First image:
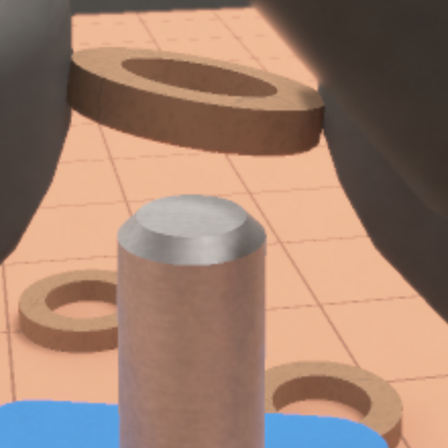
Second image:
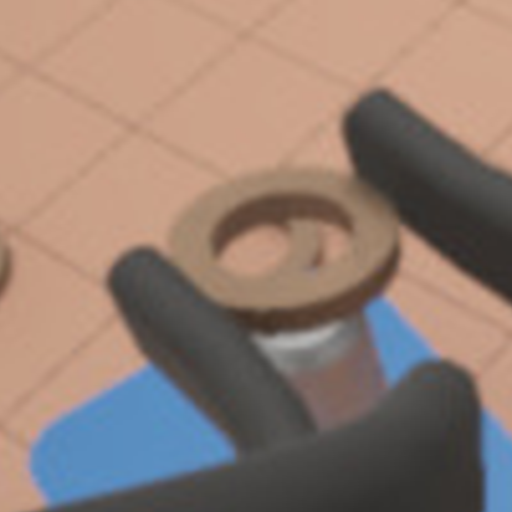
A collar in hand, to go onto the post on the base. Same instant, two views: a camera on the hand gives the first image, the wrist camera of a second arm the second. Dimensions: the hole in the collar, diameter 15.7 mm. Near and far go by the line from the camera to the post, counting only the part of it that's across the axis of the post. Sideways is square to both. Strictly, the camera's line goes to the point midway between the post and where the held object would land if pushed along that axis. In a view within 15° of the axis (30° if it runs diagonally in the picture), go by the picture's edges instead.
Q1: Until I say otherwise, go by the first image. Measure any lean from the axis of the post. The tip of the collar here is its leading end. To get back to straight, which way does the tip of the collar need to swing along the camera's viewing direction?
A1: Away from the camera
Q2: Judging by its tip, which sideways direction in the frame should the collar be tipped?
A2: Right
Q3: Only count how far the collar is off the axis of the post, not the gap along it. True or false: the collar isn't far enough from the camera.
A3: True
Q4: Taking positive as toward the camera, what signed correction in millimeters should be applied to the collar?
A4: -2.0 mm
